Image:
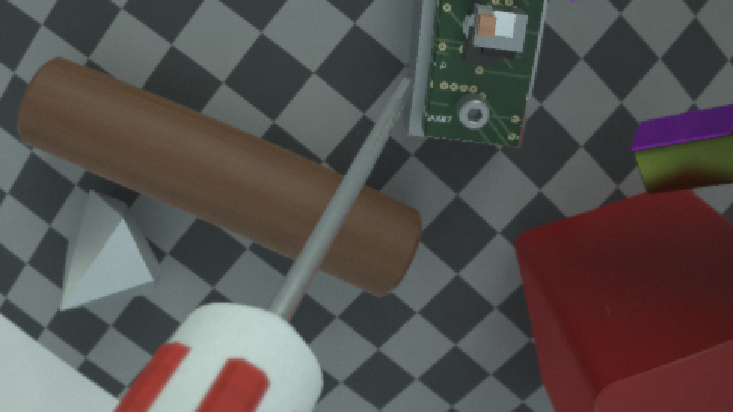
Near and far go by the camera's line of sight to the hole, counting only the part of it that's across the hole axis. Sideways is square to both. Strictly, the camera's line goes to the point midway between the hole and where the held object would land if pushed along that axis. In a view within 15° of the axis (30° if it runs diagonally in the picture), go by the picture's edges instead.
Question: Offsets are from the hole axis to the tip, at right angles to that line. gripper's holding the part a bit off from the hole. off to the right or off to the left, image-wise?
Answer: to the left
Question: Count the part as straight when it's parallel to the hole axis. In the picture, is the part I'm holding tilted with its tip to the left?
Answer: No
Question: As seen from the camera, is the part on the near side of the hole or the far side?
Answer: near
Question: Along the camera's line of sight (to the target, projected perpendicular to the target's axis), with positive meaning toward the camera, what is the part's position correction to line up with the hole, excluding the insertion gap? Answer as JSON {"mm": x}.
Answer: {"mm": -14}
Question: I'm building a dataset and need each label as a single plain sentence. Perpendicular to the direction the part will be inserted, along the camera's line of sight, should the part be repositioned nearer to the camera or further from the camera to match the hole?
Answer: It should be repositioned further from the camera.
